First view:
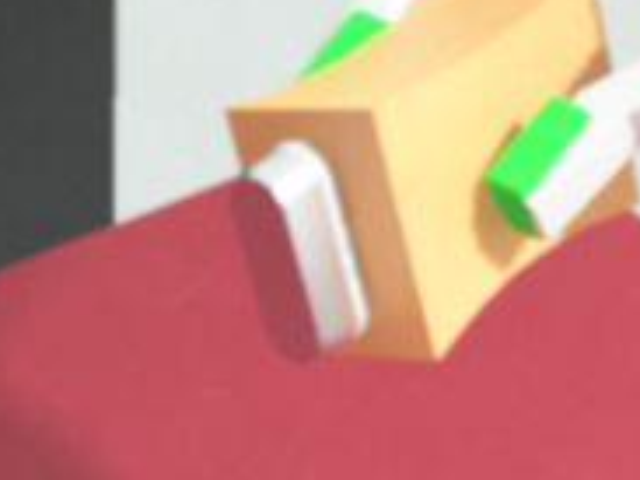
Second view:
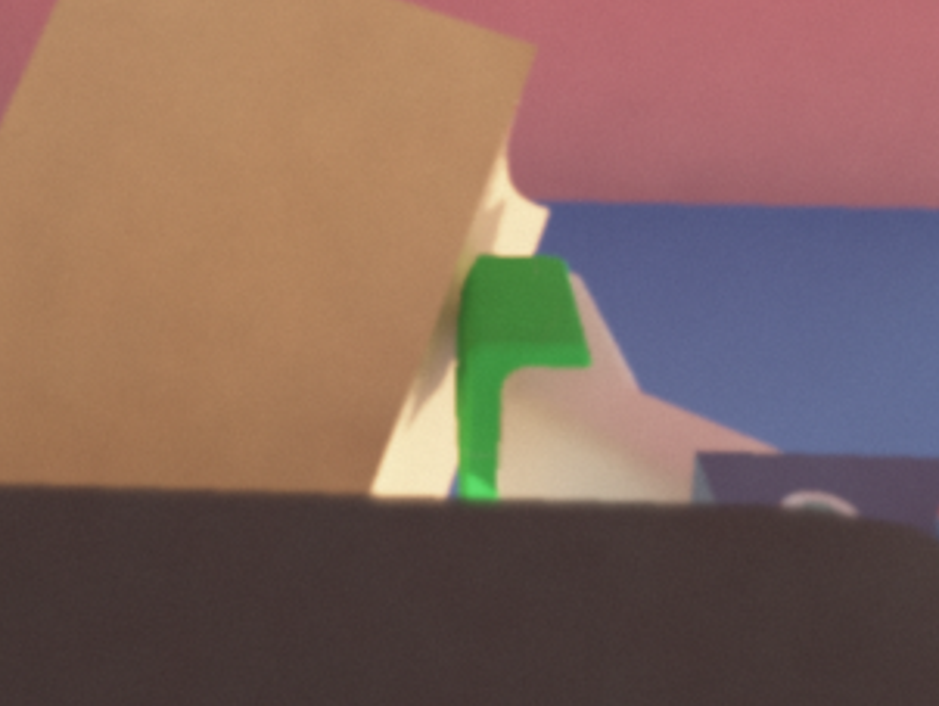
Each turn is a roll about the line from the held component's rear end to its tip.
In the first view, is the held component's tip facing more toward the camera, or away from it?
toward
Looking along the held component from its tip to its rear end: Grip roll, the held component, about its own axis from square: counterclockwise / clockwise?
counterclockwise
